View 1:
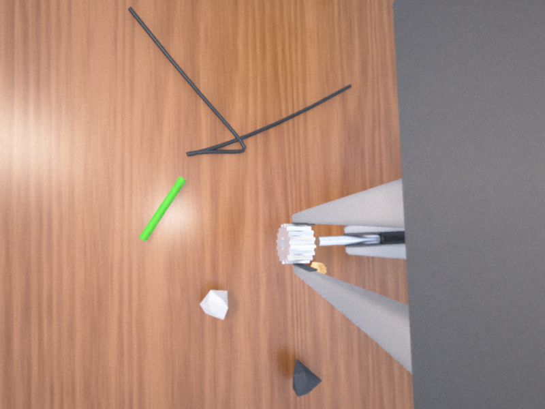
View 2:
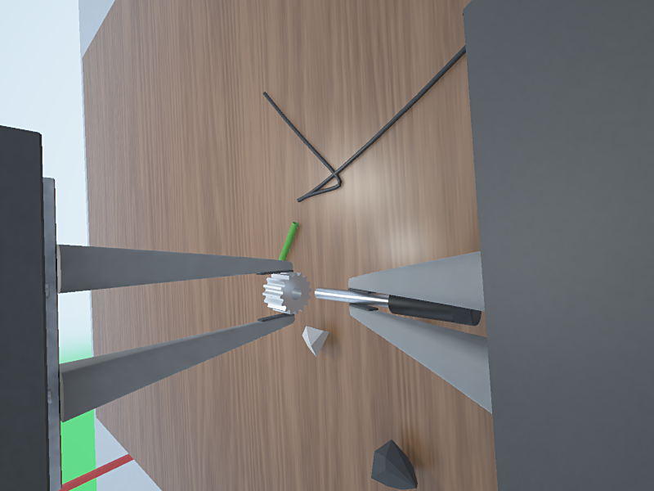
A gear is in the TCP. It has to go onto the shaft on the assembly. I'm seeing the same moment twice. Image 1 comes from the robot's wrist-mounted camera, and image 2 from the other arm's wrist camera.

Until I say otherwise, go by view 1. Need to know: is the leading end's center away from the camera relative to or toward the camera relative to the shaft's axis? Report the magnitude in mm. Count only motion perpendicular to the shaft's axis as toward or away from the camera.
Toward, 7 mm
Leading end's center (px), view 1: (306, 243)
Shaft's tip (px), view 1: (317, 241)
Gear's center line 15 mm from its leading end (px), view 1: (286, 243)
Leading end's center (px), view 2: (296, 293)
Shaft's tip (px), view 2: (318, 292)
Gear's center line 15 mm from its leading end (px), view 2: (281, 290)
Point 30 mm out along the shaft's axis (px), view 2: (287, 289)
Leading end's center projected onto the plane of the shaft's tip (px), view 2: (310, 295)
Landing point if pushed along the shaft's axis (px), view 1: (322, 242)
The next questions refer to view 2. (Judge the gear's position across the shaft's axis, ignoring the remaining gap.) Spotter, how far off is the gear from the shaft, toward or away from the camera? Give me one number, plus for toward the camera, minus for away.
+7 mm
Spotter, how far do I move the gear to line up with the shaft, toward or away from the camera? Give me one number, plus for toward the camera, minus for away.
-7 mm
